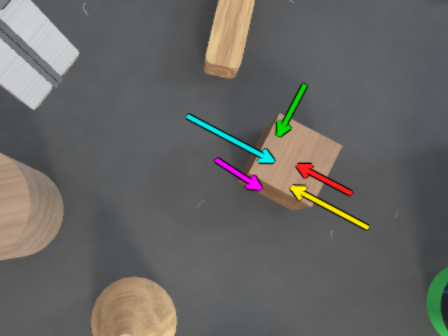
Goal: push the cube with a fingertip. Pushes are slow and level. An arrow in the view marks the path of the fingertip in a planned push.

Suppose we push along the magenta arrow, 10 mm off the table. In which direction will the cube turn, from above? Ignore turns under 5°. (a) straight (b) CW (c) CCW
c

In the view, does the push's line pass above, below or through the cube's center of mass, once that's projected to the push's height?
Below it

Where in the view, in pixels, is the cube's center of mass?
[286, 164]

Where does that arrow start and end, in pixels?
From [216, 160] to [259, 187]
